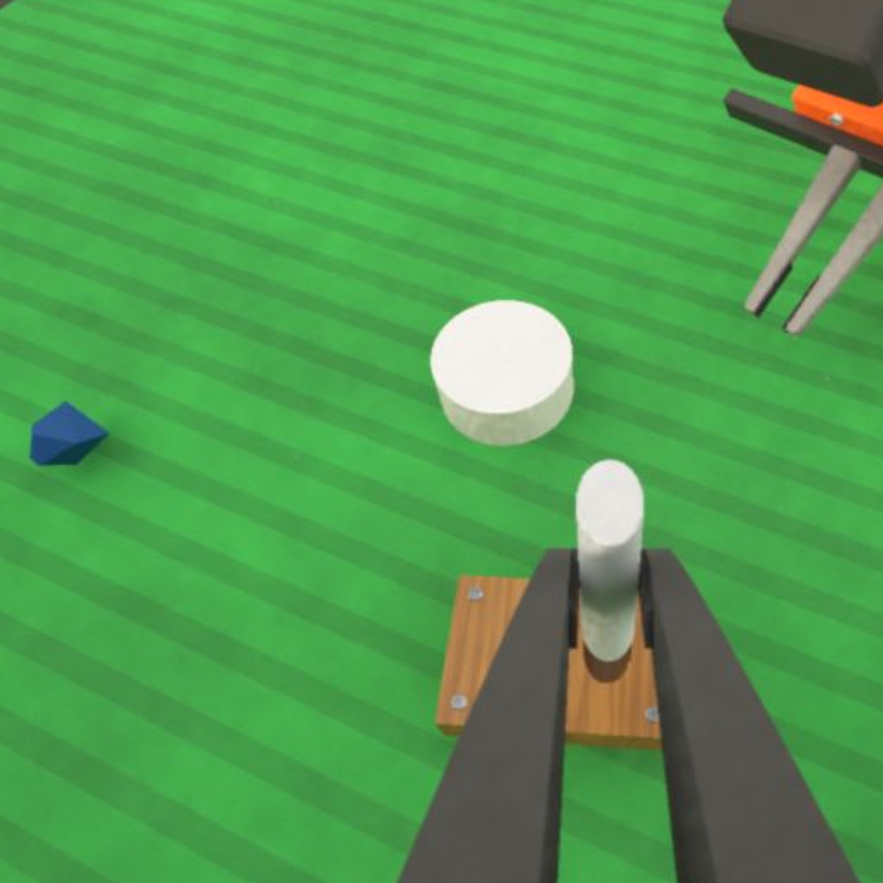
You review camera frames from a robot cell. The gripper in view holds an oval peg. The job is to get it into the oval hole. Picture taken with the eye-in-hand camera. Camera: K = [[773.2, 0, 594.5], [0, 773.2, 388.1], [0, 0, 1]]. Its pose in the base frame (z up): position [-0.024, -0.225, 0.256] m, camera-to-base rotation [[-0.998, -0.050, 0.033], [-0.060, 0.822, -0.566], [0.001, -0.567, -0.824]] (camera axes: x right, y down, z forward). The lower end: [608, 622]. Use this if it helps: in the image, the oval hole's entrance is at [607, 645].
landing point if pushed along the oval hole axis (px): [606, 651]
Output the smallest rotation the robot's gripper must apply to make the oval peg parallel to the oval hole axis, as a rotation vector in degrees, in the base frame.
[-7, -1, 0]
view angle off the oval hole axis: 16 deg
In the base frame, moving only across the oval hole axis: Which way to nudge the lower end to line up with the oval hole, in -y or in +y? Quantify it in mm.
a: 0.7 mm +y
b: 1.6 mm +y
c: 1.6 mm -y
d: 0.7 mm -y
c
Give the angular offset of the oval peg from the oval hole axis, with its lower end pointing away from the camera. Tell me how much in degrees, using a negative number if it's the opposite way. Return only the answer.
-7
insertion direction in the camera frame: [0.00, 0.57, 0.82]
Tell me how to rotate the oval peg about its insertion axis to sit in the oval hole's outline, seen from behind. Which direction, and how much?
Clockwise, 3 degrees
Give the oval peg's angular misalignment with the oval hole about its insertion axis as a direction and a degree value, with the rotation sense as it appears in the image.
anticlockwise 3 deg
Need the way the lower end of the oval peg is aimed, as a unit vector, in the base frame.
[-0.01, 0.11, -0.99]
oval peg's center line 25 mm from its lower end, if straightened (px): [609, 587]
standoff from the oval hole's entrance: 24.4 mm
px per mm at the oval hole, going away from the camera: 3.7
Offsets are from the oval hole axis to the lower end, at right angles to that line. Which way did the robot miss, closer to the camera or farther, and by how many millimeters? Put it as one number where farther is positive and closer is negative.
-1.6 mm
